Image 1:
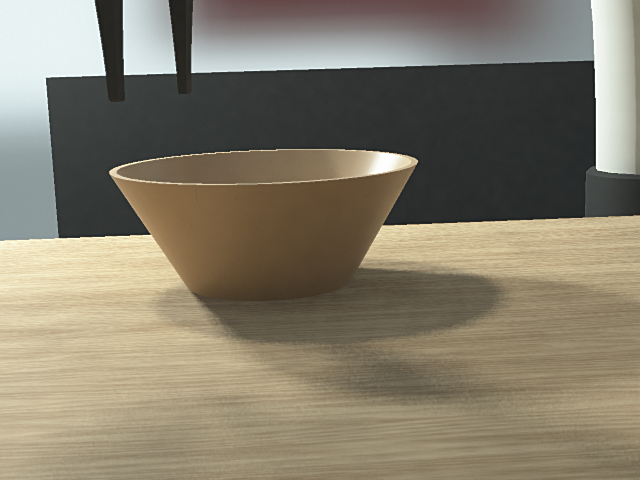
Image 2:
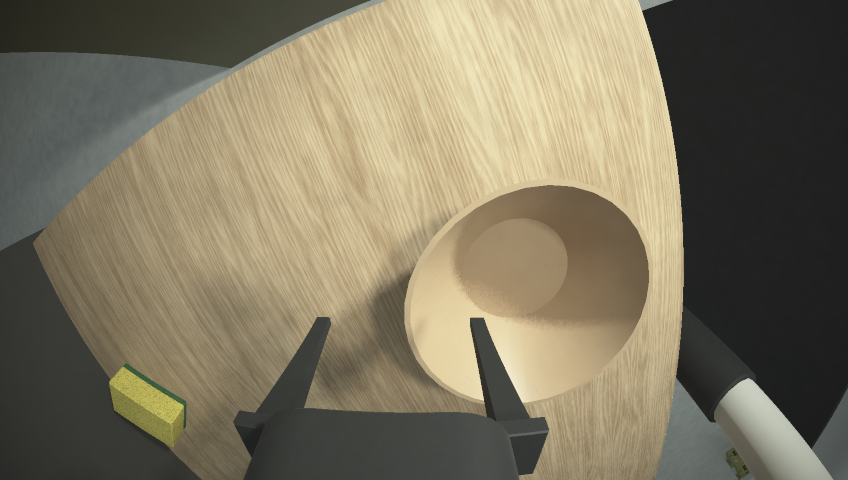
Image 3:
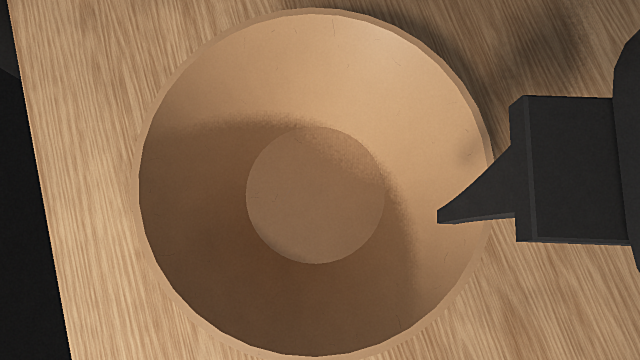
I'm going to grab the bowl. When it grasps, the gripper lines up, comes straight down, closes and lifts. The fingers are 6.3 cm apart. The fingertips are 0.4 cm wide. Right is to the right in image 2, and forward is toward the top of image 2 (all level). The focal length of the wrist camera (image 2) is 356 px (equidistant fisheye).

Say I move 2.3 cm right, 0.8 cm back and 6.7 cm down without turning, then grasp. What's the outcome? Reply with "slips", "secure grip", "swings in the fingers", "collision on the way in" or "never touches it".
swings in the fingers

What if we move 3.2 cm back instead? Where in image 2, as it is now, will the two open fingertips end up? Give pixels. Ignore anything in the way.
(339, 372) and (465, 373)

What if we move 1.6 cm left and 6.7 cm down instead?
(330, 260) and (431, 260)

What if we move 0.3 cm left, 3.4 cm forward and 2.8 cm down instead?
(329, 229) and (460, 228)

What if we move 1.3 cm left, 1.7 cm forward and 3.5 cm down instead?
(318, 256) and (438, 255)

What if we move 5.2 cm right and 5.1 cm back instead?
(441, 400) and (555, 392)

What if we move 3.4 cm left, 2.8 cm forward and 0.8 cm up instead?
(243, 271) and (389, 273)

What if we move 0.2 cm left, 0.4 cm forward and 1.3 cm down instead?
(332, 298) and (463, 298)
